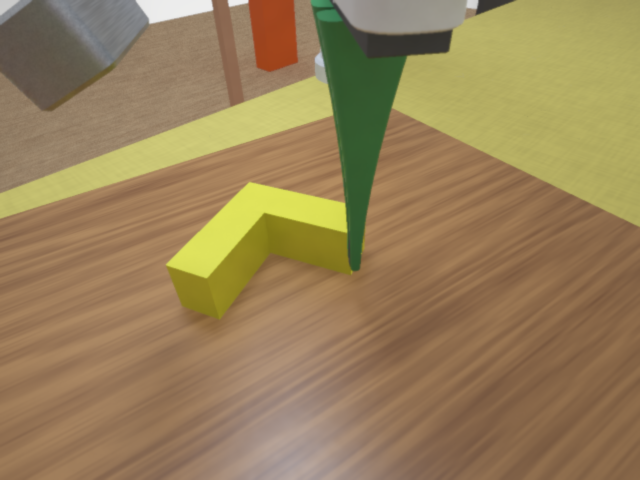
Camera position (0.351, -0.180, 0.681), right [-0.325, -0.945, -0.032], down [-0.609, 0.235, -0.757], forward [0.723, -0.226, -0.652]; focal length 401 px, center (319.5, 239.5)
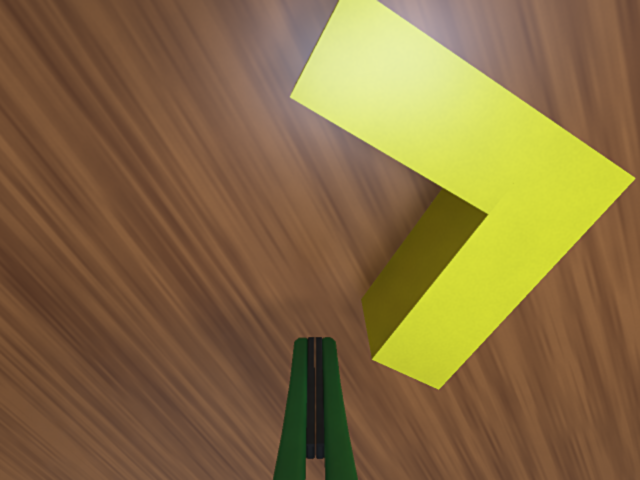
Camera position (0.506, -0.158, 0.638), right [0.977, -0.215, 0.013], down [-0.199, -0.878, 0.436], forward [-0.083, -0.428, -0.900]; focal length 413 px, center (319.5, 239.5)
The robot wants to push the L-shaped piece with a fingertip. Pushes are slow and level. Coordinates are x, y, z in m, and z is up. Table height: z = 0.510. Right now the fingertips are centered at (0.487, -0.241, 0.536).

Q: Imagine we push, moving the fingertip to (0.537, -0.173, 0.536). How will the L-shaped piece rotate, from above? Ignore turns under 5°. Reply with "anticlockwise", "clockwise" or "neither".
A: clockwise
